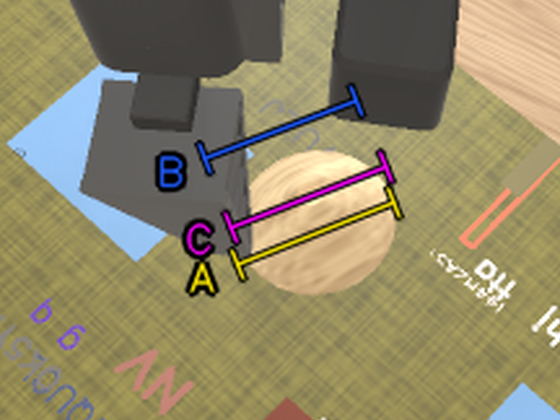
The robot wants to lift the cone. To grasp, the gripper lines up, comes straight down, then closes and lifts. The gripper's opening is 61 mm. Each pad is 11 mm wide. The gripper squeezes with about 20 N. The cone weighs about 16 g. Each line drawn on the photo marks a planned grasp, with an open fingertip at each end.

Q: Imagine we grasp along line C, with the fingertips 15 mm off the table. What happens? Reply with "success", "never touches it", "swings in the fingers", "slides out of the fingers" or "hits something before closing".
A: slides out of the fingers
